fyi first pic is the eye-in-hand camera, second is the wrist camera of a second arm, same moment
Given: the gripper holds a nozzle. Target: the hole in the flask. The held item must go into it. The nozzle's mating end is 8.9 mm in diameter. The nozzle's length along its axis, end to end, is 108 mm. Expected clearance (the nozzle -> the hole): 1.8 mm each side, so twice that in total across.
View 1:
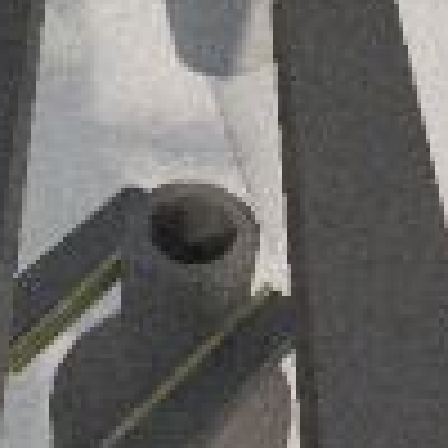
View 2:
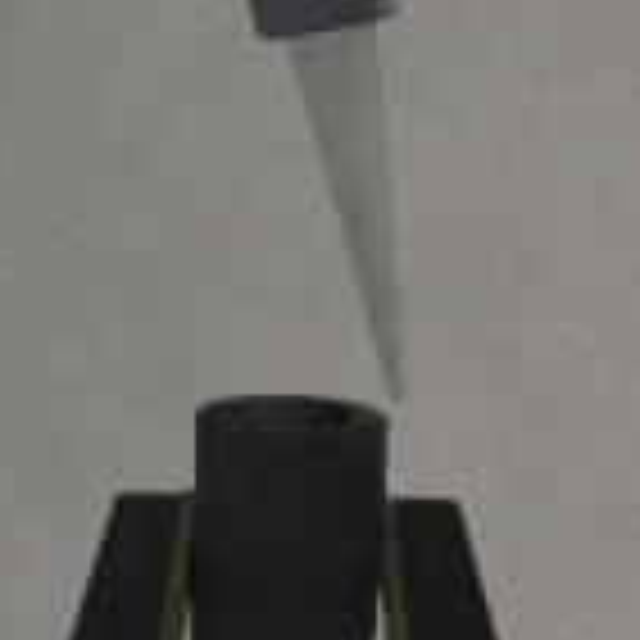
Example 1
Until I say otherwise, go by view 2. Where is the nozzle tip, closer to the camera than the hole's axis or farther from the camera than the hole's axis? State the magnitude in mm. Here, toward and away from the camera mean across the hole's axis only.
Farther, 5.5 mm

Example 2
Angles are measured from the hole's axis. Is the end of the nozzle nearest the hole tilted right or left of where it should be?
right

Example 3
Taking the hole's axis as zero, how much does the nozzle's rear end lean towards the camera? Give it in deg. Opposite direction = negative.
+5.9

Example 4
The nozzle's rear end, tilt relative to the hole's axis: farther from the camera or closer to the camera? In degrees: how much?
Closer, 5.9°
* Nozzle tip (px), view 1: [274, 250]
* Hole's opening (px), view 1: [192, 230]
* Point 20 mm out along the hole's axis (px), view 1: [203, 138]
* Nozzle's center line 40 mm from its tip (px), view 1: [231, 33]
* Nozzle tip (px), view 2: [399, 399]
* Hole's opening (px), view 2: [293, 412]
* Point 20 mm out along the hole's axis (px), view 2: [303, 210]
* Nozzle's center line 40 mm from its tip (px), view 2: [326, 11]
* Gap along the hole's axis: 0.9 mm
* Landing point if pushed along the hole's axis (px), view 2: [398, 407]
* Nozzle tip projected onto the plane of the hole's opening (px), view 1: [274, 254]

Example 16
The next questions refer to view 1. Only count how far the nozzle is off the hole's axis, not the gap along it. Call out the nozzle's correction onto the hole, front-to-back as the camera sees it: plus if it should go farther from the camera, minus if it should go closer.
+2.2 mm

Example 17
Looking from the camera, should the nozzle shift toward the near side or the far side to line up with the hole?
Far side
